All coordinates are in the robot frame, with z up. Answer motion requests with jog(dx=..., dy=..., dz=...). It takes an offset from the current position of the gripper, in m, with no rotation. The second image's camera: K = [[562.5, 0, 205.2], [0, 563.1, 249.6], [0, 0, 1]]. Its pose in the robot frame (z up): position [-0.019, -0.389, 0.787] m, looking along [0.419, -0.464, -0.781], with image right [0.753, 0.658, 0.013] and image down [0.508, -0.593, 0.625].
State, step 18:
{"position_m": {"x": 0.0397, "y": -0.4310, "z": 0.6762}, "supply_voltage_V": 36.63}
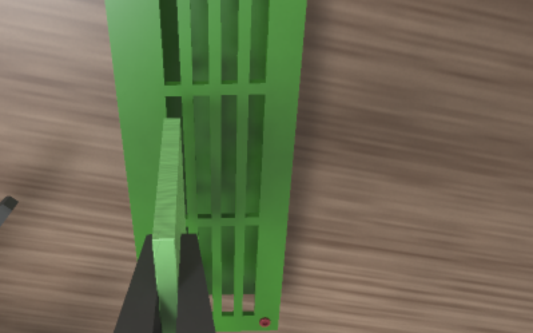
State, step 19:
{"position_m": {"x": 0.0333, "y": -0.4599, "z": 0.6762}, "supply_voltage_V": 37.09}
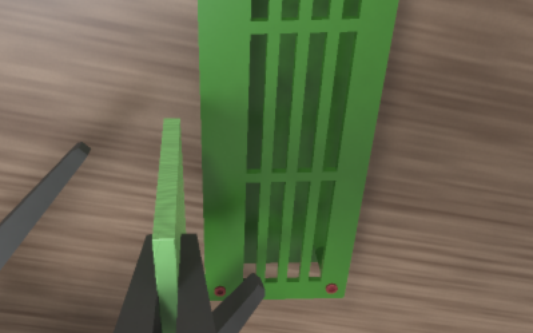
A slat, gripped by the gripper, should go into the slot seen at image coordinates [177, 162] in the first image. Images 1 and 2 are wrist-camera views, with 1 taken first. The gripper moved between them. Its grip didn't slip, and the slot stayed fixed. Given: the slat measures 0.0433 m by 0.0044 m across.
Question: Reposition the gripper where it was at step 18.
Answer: jog(dx=0.0064, dy=0.0289, dz=0.0000)
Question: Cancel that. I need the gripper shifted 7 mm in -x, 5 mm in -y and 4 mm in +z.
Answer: jog(dx=-0.0070, dy=-0.0050, dz=0.0040)
